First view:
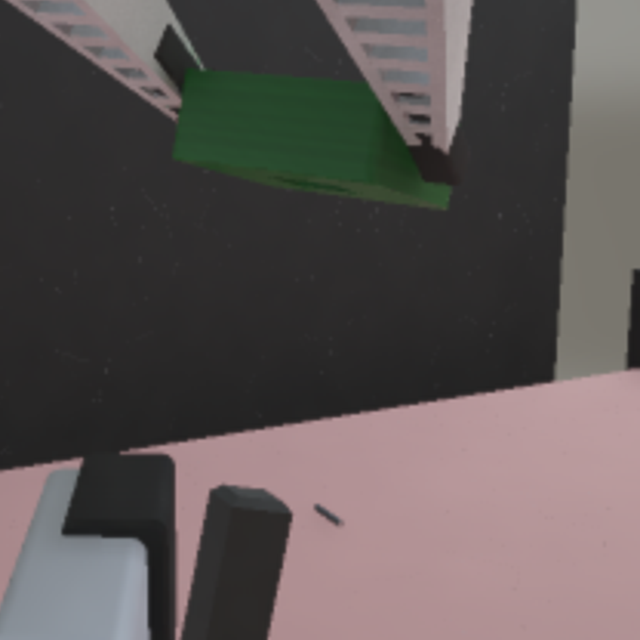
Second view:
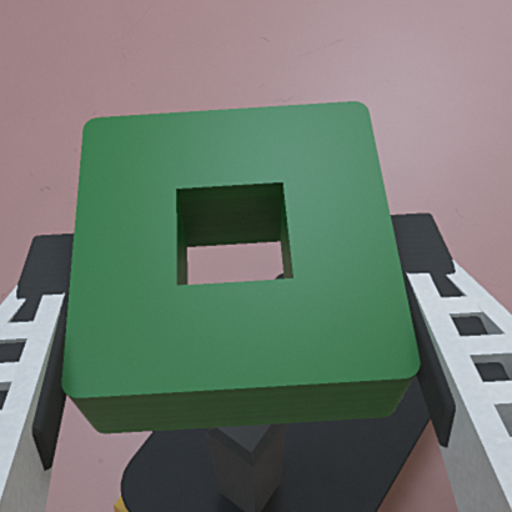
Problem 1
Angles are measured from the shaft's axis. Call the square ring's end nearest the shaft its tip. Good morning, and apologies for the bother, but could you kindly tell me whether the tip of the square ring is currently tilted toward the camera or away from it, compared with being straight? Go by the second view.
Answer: Away
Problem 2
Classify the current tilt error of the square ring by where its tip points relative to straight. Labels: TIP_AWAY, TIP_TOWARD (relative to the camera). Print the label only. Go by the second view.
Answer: TIP_AWAY
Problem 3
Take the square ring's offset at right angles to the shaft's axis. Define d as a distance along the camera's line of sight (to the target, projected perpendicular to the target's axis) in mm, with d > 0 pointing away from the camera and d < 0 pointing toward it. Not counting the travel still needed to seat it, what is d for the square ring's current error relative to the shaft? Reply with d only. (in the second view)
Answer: 0.9
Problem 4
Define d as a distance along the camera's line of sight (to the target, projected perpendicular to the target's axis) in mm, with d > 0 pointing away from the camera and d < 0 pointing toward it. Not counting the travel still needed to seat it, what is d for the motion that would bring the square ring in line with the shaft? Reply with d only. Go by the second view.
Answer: -0.9
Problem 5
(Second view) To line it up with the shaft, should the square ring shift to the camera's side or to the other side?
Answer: the camera's side
